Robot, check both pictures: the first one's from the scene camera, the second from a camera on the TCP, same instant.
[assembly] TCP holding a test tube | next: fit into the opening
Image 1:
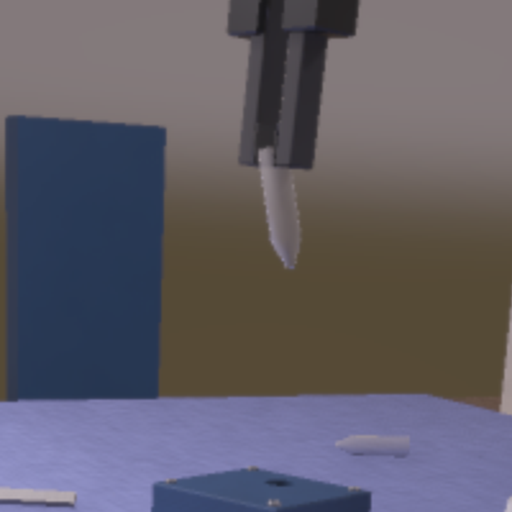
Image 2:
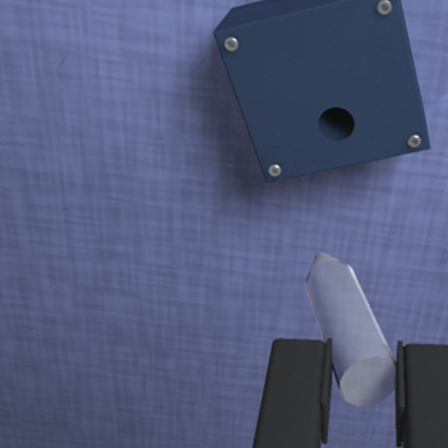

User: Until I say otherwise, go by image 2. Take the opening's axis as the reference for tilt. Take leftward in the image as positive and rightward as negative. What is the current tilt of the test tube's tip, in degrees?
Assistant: 16°
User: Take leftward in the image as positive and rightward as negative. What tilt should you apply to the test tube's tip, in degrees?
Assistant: -16°
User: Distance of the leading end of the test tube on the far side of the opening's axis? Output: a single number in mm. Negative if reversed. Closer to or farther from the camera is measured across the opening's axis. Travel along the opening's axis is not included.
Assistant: -1
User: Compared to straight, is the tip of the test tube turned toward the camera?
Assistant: No
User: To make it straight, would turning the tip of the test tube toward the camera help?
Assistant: Yes
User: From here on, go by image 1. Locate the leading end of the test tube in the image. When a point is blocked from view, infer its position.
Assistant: [290, 267]
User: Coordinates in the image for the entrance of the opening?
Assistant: [281, 483]
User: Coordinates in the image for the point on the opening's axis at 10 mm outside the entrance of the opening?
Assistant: [282, 459]
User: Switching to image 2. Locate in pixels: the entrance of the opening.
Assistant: [336, 124]
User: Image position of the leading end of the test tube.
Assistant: [320, 257]
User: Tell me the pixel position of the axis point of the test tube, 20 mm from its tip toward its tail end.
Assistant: [338, 303]
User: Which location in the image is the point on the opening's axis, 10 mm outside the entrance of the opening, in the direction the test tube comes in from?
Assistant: [335, 135]
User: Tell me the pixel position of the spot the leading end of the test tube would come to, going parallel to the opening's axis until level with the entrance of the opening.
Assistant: [338, 121]
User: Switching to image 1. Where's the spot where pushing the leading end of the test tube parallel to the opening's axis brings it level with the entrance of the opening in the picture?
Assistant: [277, 483]
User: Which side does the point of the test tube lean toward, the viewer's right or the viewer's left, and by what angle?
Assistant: The viewer's right, 12°
